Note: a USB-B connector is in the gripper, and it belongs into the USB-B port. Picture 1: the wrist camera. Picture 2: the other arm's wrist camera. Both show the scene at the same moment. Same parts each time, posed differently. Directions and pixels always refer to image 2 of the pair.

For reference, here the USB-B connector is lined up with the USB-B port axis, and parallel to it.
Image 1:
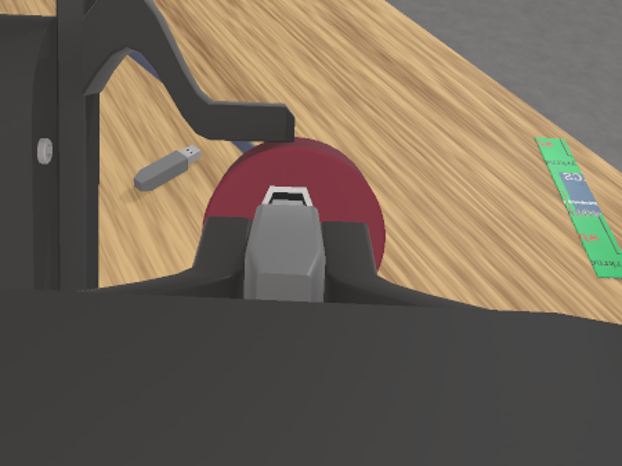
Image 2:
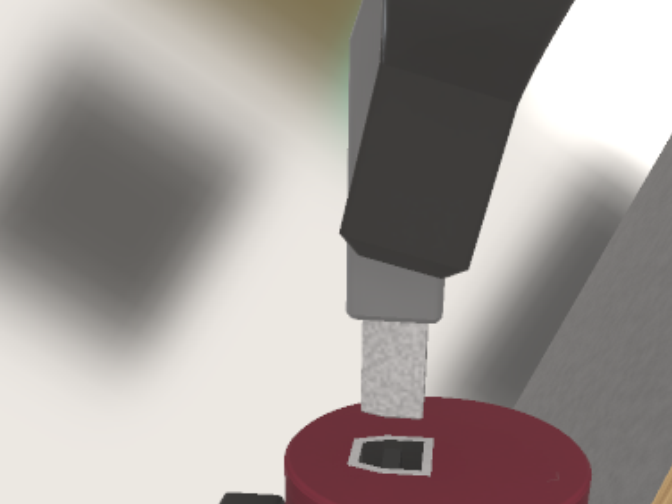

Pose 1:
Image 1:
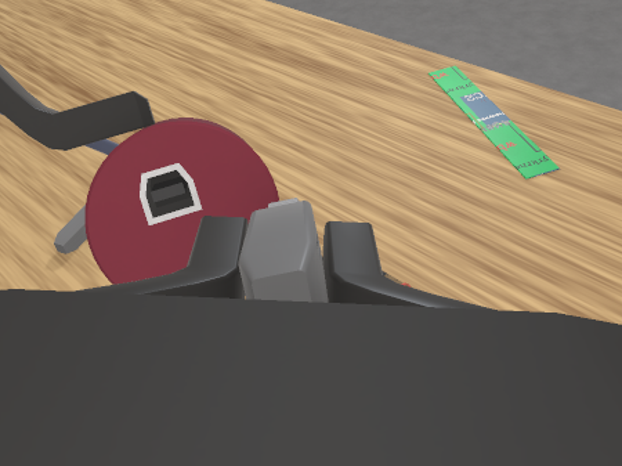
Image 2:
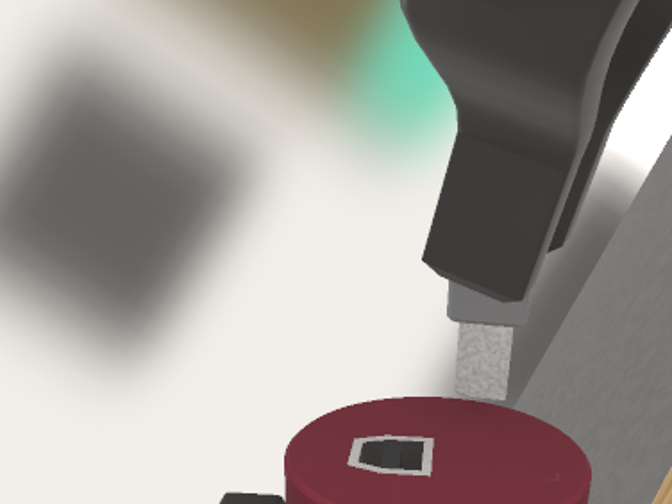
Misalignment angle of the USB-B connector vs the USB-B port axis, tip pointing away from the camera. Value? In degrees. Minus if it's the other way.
8.2
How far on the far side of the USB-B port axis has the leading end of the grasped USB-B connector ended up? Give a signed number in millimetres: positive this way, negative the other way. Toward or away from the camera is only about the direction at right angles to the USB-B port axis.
20.6
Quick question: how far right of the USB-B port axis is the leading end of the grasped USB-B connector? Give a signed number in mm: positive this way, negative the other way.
11.3
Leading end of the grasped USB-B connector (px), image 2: [481, 385]
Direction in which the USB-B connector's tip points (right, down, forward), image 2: [-0.05, 0.85, 0.52]
